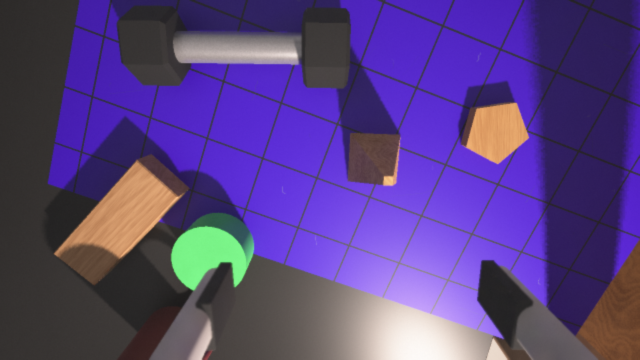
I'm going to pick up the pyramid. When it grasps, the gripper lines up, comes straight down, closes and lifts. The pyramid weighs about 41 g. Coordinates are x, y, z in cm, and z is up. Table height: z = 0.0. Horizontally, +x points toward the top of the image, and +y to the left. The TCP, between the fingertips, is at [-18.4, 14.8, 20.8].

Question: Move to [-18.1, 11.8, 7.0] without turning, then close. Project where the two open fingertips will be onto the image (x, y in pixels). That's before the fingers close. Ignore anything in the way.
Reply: [320, 180] and [443, 179]

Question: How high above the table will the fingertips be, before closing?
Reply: 7.0 cm

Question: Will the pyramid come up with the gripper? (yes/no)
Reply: yes
